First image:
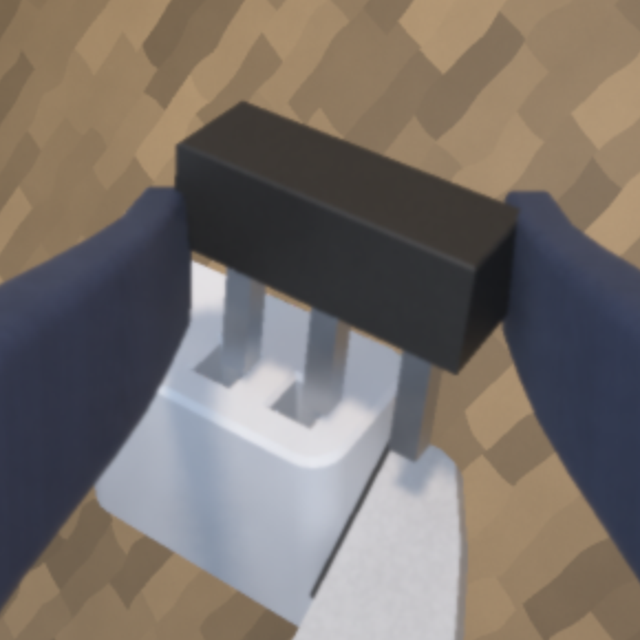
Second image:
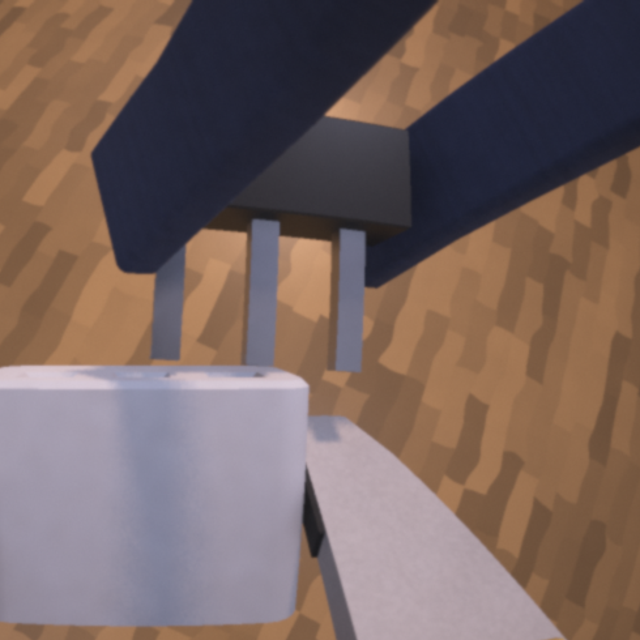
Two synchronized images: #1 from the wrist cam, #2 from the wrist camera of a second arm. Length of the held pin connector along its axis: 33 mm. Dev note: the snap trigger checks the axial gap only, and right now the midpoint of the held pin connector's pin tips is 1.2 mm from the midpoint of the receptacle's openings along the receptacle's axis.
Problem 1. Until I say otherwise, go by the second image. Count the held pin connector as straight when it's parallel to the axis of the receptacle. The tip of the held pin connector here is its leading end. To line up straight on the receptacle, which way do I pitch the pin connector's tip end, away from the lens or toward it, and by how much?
Away from the lens, 6°
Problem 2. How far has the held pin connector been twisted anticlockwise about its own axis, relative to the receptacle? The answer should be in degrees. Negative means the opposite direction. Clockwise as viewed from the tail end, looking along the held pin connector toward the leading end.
1
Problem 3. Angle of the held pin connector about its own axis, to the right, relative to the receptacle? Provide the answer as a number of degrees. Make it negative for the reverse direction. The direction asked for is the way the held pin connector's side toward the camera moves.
1
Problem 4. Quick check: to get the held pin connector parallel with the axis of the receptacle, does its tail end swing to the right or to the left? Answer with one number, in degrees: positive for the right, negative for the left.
-3
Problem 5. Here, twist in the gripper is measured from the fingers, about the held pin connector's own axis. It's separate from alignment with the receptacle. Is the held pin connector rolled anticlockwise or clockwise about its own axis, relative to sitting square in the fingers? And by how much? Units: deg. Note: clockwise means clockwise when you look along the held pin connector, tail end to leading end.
Clockwise, 30°
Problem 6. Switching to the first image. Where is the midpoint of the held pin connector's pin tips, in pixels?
(321, 402)
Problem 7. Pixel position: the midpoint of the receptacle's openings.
(224, 361)
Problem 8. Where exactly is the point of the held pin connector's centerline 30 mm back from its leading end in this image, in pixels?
(344, 196)
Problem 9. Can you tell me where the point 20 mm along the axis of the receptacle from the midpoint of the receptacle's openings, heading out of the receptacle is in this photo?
(215, 237)
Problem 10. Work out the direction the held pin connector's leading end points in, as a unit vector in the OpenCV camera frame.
[-0.05, 0.87, 0.48]
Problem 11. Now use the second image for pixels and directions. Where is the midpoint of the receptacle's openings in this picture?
(141, 374)
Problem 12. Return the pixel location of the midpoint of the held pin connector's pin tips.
(256, 365)
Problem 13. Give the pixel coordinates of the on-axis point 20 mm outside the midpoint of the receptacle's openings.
(141, 218)
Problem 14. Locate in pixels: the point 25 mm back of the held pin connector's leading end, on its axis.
(264, 179)
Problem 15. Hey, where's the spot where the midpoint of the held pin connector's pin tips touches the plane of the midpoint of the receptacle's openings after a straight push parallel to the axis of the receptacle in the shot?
(256, 374)
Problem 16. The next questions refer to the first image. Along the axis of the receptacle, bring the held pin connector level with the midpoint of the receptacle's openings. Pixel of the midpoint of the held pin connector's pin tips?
(321, 409)
